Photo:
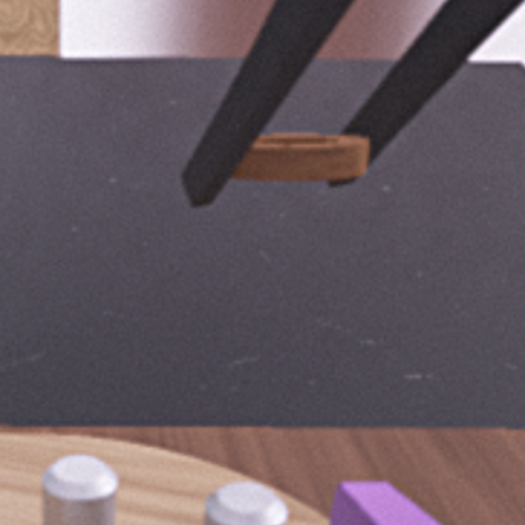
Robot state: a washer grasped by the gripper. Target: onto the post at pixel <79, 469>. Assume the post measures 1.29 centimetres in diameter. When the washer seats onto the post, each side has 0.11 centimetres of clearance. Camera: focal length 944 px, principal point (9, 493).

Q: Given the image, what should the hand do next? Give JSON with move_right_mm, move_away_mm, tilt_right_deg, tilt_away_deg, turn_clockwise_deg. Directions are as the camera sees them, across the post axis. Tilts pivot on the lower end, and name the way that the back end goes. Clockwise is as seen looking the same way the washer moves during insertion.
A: {"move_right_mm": -29.7, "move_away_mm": -18.5, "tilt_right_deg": 1, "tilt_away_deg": -8, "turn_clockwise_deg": 0}
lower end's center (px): (286, 172)
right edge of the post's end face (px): (105, 470)
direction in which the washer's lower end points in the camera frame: [0.03, 0.91, 0.42]
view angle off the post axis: 59°
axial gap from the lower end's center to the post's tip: 45.0 mm
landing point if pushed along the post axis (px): (254, 427)
